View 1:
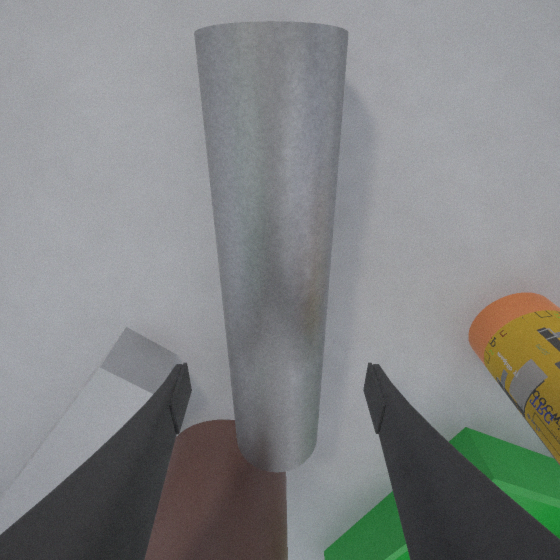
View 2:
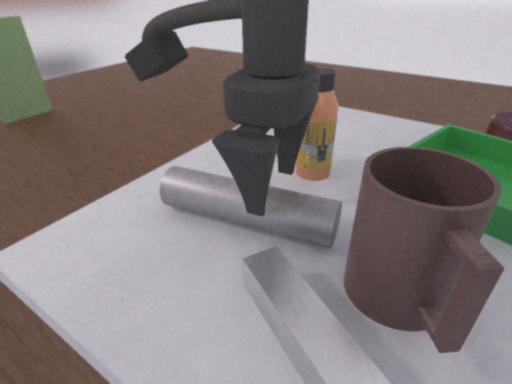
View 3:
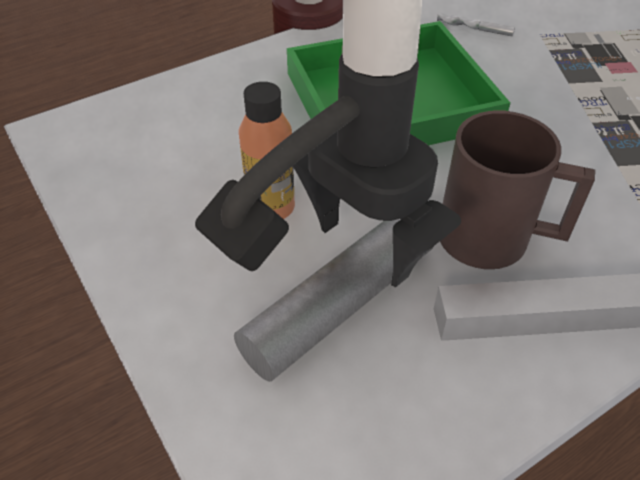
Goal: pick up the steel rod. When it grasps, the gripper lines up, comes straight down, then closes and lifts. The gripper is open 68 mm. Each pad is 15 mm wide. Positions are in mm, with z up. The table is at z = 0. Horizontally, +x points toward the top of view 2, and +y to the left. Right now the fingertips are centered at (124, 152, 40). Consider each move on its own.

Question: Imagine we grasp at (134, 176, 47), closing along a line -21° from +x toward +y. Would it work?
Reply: No

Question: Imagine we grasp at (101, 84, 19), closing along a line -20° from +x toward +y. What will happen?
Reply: A finger hits the mug on the way in.
